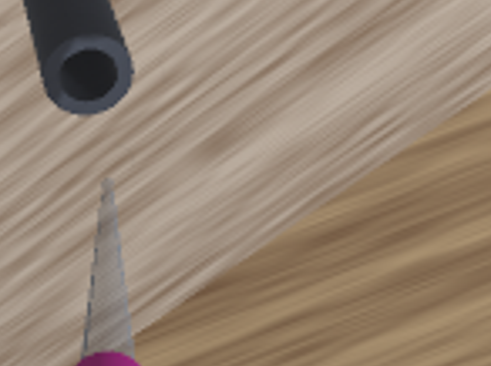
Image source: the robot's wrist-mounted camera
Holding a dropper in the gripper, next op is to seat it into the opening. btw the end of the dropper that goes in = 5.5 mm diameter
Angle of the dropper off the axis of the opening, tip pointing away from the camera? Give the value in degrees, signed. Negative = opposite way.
+9
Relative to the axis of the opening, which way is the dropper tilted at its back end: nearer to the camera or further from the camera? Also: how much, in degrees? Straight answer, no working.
9 degrees nearer
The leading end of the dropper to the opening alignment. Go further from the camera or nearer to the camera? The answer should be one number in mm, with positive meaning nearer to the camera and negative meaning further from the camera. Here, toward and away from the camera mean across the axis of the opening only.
+11
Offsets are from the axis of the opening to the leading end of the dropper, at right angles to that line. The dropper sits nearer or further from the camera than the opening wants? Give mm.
Further, 11 mm.
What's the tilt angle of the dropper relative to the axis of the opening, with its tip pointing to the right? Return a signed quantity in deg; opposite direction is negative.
+7
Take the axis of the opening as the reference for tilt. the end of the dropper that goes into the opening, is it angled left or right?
right
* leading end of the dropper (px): (107, 181)
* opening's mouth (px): (88, 75)
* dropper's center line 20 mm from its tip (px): (107, 266)
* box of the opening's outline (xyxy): [58, 49, 117, 101]
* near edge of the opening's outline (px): (81, 50)
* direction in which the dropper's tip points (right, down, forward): [0.00, -0.29, 0.96]
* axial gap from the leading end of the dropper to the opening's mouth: 8 mm
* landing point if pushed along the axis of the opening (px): (98, 149)
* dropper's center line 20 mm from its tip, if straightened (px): (136, 282)
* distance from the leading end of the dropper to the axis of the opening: 11 mm
